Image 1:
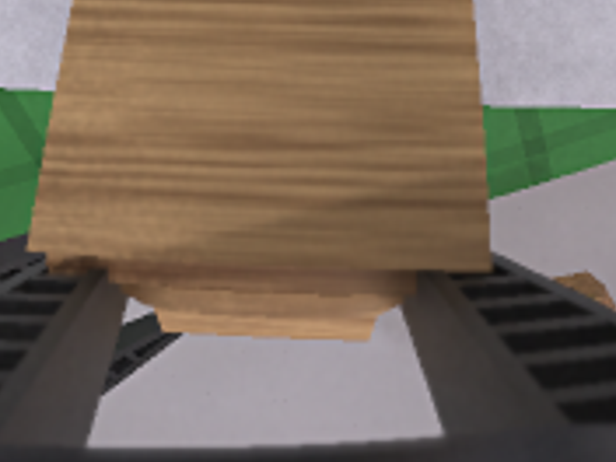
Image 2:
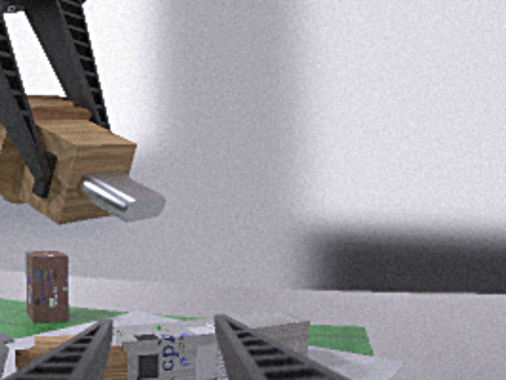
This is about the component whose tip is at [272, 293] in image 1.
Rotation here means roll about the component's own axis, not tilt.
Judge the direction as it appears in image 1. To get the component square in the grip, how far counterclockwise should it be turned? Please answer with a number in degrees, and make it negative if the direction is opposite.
5
